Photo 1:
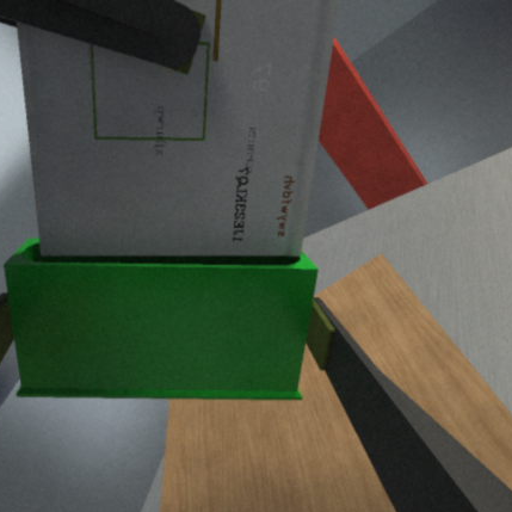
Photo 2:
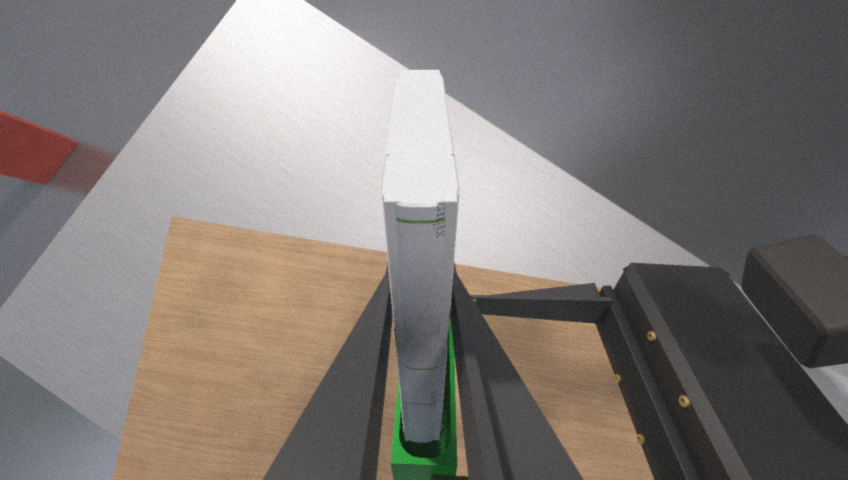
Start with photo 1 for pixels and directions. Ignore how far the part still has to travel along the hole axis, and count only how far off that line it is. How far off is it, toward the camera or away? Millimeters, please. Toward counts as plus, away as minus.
-3 mm
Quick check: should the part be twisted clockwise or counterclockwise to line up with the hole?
clockwise
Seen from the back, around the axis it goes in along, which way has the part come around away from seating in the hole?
Counterclockwise
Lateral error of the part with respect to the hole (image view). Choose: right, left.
Right
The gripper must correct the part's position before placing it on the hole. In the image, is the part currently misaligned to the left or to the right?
To the right
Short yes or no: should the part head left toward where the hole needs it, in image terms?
Yes
